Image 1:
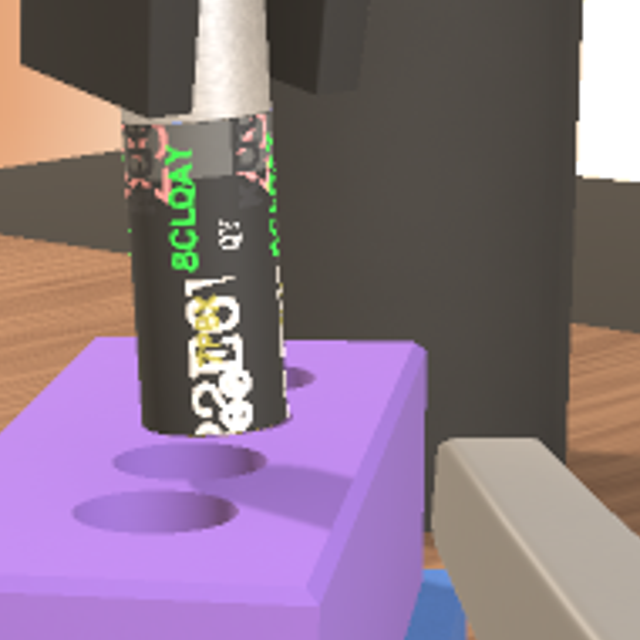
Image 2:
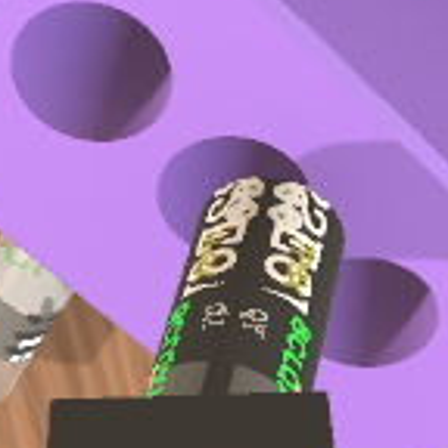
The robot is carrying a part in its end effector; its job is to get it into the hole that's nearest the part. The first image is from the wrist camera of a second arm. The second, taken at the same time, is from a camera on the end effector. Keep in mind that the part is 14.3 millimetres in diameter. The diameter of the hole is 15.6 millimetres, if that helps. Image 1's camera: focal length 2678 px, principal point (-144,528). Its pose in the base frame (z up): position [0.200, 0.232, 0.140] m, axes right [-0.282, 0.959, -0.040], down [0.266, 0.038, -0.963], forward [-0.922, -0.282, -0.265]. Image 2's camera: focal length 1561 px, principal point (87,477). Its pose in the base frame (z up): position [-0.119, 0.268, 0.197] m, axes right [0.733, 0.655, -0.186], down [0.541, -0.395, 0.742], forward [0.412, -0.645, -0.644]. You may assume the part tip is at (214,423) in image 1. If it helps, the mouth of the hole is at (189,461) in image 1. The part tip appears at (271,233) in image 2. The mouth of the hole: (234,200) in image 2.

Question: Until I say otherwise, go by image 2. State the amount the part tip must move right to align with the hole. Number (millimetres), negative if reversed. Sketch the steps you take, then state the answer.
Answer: Tip at (271,233), hole at (234,200)
Gap along the axis ≈ 4.7 mm
Pushed straight in, it lands at (276,203)
Its miss has a component of 42.6 px right
Scale that way ≈ 10.1 px/mm
Offset = 42.6 / 10.1 = 4.2 mm
Answer: -4.2

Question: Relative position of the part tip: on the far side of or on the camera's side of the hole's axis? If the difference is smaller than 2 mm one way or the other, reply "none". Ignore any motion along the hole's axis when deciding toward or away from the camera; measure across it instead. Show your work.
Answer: Image 2: tip at (271,233), hole at (234,200)
Image 1: tip at (214,423), hole at (189,461)
Let g be the gap along the axis, d the offset away from image 2's camera, and s the offset to the right in image 2
s ≈ 4.2 mm
In image 2 it looks 2.4 mm out along the axis: 0.63 g + 0.78 d - 0.02 s = 2.4
In image 1 it looks 3.7 mm out along the axis: 0.97 g - 0.12 d - 0.21 s = 3.7
Solving: g = 4.7 mm, d = -0.6 mm
Answer: none

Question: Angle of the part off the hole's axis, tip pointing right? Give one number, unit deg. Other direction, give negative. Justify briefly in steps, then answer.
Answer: Tip at (271,233)
20 mm back along its center line: (232,378)
If it were straight, that would be at (246,376)
The difference has a component of 13.4 px left
At about 11.27 px/mm, that's 13.4 / 11.27 = 1.2 mm
Its tail end leans asin(1.2 / 20) = 3° that way, so its tip points right
Answer: 3
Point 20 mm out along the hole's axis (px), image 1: (188,264)
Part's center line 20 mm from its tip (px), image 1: (202,221)
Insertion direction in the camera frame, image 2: [0.19, -0.74, 0.64]
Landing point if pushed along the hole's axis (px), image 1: (215,469)

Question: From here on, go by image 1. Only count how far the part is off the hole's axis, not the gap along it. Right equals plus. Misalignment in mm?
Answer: 2.5 mm

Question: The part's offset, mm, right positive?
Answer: 2.5 mm

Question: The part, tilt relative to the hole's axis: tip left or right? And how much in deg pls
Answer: 3° right
